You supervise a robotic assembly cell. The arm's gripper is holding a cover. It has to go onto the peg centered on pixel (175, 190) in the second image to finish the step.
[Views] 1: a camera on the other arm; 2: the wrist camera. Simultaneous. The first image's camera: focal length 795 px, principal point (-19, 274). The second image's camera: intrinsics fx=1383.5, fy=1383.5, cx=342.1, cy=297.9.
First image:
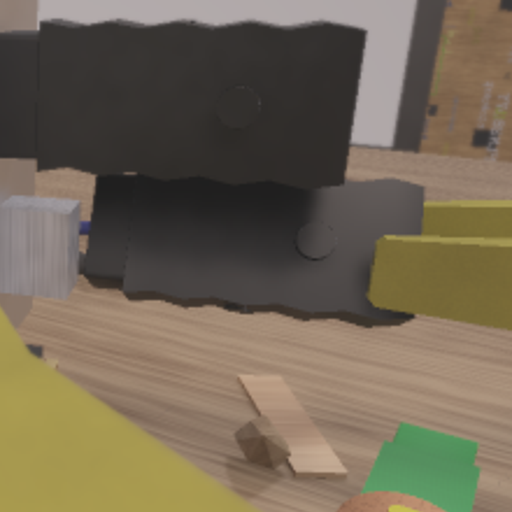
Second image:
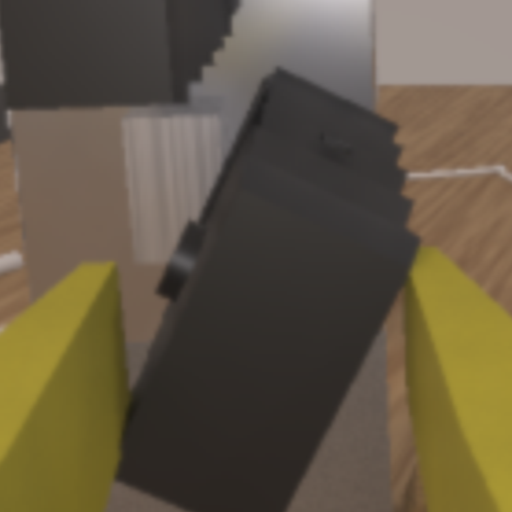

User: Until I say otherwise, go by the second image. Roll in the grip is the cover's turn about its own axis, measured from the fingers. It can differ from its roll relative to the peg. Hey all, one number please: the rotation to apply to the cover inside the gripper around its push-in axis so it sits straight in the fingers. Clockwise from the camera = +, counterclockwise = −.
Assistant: -28°

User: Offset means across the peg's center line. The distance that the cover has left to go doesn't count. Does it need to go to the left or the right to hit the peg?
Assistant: left

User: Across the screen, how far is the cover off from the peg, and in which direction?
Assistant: 18.2 mm to the right

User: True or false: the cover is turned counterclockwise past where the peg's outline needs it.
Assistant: False

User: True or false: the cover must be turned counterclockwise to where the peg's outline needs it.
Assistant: True

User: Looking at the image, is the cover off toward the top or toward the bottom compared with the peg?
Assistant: It's off toward the top of the image.

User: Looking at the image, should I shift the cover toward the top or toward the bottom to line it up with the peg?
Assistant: Shift it toward the bottom of the image.
